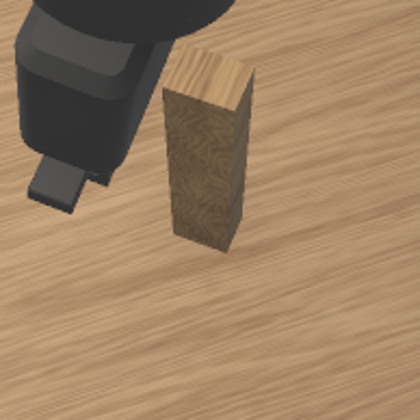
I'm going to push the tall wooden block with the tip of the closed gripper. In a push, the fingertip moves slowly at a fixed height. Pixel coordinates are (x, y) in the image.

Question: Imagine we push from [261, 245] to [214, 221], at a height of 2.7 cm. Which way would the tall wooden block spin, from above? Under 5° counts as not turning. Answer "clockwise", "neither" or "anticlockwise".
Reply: clockwise
